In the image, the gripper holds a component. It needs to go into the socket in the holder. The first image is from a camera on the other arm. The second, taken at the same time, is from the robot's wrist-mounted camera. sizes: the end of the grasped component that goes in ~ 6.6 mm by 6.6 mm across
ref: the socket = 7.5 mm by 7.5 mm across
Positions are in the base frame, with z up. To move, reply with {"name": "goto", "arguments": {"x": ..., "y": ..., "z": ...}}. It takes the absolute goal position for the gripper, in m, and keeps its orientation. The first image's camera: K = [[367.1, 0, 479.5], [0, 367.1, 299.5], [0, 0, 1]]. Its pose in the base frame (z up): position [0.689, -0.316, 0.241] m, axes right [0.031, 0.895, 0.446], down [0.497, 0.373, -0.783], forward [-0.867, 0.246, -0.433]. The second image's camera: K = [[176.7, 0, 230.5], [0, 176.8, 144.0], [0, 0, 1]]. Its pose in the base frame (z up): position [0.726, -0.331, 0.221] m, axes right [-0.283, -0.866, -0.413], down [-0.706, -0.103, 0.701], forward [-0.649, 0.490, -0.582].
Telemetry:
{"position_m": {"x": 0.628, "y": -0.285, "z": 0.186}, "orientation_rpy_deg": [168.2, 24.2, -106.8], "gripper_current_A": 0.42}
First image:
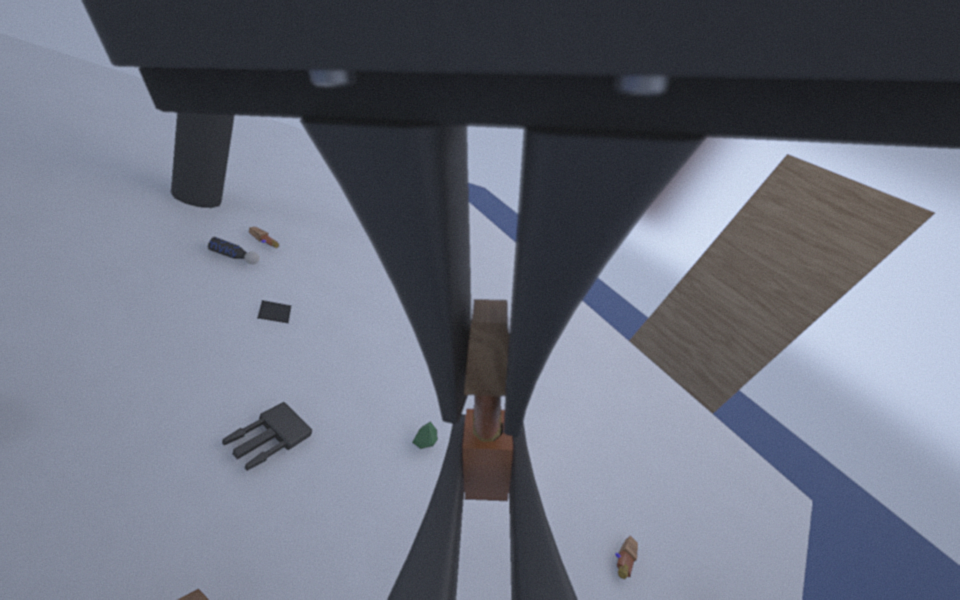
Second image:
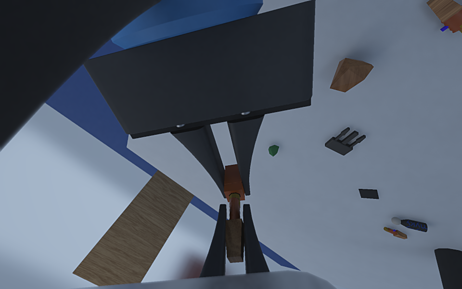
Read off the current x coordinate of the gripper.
0.628 m
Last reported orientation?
[168.2, 24.2, -106.8]
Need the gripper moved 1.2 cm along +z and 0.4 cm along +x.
{"name": "goto", "arguments": {"x": 0.632, "y": -0.285, "z": 0.198}}
